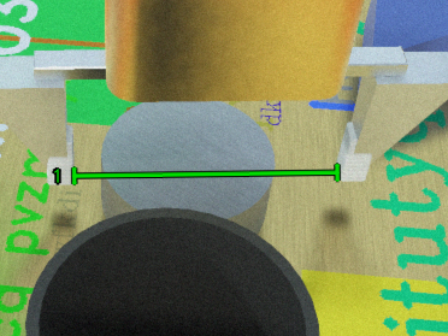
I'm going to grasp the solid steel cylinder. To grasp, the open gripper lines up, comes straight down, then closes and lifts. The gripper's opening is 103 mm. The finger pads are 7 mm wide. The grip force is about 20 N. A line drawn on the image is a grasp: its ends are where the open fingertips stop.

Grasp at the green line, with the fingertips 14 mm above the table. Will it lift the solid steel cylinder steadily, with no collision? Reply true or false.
true
